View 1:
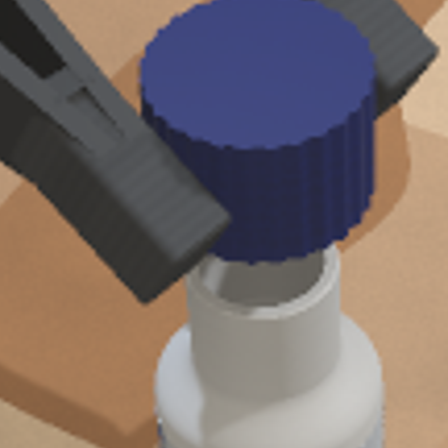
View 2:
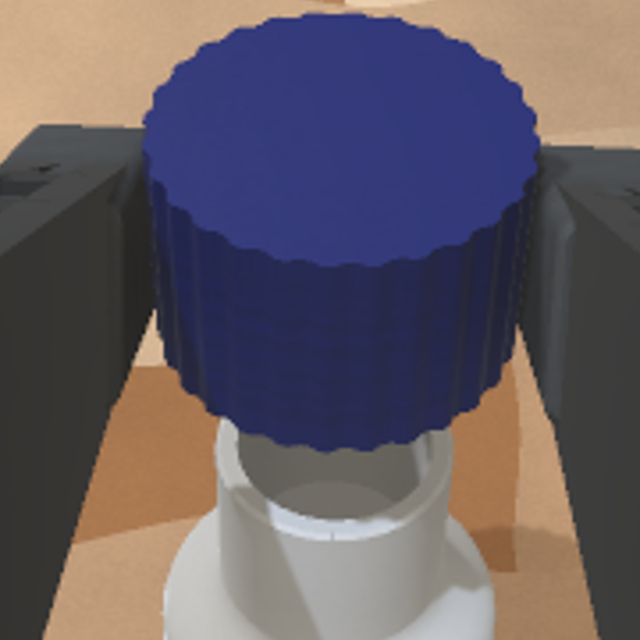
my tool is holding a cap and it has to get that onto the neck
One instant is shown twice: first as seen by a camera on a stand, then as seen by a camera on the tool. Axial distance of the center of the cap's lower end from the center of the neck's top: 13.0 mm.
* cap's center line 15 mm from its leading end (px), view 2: (341, 154)

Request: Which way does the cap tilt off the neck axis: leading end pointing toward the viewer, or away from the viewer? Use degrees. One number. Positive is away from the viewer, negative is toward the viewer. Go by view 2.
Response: -0.2
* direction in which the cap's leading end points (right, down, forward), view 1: [0.01, 0.64, 0.77]
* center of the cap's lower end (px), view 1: (262, 183)
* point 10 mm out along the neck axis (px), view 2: (338, 353)
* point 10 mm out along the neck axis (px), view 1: (257, 199)
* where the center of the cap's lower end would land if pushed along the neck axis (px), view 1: (267, 264)
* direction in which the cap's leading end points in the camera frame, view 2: [-0.04, 0.69, 0.73]
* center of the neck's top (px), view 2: (335, 442)
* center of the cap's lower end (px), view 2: (337, 315)
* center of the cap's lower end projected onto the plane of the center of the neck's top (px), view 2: (334, 434)
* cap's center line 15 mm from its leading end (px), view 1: (257, 83)
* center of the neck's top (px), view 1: (261, 261)

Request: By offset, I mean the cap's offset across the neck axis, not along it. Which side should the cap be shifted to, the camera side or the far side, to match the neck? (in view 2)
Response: The camera side, 0.9 mm.

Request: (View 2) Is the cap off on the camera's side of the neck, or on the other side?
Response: the other side
